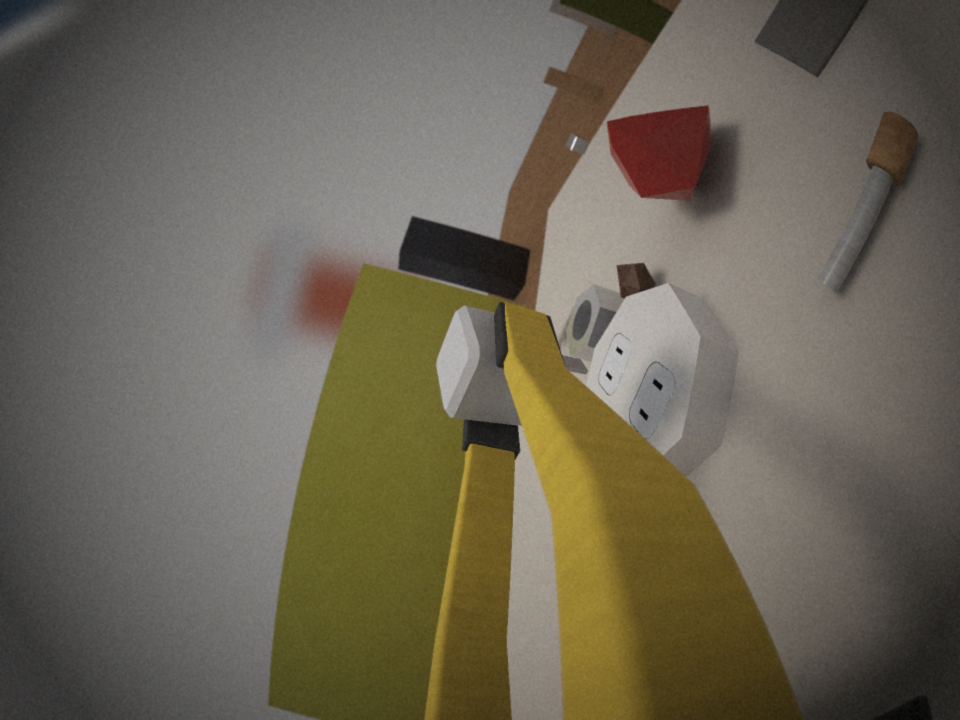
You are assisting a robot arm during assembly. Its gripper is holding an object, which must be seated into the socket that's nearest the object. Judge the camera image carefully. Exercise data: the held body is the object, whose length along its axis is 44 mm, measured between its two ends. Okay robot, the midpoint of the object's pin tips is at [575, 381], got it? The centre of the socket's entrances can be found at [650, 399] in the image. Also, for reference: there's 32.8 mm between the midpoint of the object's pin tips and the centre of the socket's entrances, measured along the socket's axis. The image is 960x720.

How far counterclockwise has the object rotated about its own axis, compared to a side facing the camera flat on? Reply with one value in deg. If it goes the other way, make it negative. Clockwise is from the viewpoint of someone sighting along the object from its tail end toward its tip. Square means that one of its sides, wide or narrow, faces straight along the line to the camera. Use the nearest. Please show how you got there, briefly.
Across its tip, its midline runs from [565, 396] to [585, 365]
Square to the camera, that would run from [571, 402] to [578, 360]
So it's rolled about 35° clockwise
Final answer: -35
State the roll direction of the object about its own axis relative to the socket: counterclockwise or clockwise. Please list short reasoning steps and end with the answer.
Across its tip, its midline runs from [565, 396] to [585, 365]
Matched to the socket, that would run from [567, 399] to [583, 362]
So it's rolled about 15° clockwise
Final answer: Clockwise
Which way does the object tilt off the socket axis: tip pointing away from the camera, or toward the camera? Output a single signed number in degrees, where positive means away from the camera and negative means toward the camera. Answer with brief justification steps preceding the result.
If it were straight, the object would be seen about 67° from end-on
It's seen about 54° from end-on
Its tail end leans 67 - 54 = 13° toward the camera, so its tip points away from the camera
Final answer: 13
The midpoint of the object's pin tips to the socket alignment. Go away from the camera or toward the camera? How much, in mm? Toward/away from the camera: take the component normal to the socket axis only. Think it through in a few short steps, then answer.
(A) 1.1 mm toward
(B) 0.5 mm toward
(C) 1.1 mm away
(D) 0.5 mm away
Tip at [575, 381], socket at [650, 399]
Gap along the axis ≈ 32.8 mm
Pushed straight in, it lands at [652, 401]
Its miss has a component of 1.7 px toward the camera
Scale that way ≈ 1.5 px/mm
Offset = 1.7 / 1.5 = 1.1 mm
Final answer: C
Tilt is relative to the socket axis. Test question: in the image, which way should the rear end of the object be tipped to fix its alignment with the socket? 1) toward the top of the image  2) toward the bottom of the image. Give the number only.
1
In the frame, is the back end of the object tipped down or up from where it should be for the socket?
down
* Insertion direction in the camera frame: [0.96, 0.24, 0.16]
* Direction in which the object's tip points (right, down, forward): [0.91, 0.17, 0.37]
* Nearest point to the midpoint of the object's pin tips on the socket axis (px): [574, 380]
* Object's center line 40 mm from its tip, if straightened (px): [460, 351]
